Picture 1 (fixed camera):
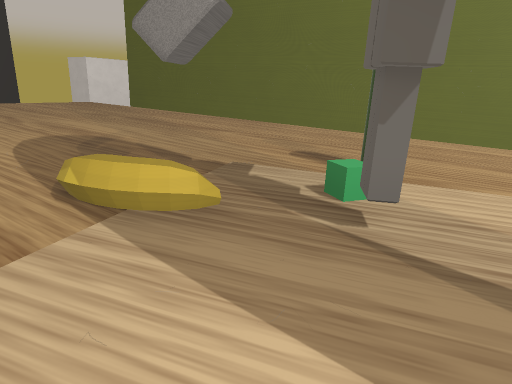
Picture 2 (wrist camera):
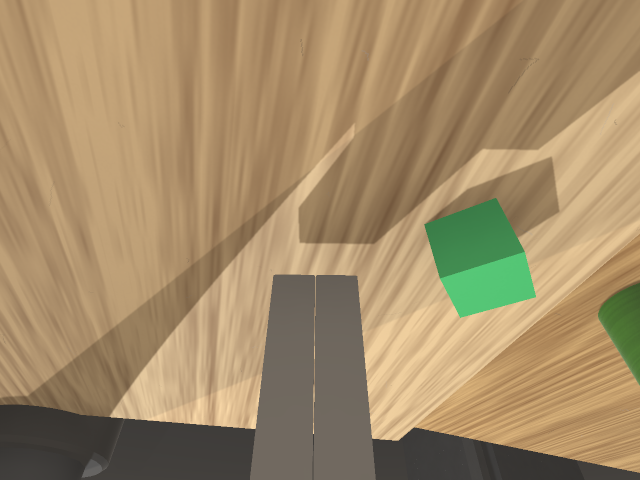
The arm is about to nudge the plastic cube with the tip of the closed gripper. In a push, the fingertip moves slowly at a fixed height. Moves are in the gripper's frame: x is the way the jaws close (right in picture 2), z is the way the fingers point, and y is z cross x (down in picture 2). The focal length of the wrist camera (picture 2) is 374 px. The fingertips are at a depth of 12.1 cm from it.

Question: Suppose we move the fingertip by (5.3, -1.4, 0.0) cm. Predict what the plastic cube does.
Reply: It slides, and turns clockwise by about 30° (seen from above).
